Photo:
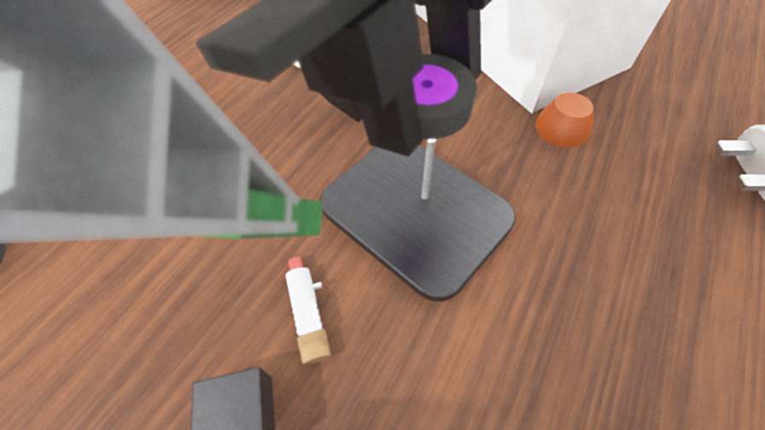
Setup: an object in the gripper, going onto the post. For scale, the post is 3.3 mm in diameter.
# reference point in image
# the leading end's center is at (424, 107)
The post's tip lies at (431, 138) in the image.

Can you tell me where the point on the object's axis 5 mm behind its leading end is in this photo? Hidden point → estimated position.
(425, 95)

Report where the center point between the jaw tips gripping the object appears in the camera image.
(429, 109)

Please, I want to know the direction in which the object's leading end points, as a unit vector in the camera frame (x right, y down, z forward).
[0.00, 0.55, 0.84]

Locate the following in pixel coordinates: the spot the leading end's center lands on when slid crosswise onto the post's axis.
(436, 100)

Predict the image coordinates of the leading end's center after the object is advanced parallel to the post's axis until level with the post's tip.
(421, 146)

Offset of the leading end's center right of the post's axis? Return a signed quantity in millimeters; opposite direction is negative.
-3.8

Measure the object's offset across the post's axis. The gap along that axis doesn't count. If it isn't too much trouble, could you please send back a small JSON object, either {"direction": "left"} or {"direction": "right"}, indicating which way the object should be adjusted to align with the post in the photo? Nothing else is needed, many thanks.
{"direction": "right"}

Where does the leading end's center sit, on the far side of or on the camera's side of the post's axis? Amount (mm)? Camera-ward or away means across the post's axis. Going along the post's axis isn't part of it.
camera's side, 4.4 mm
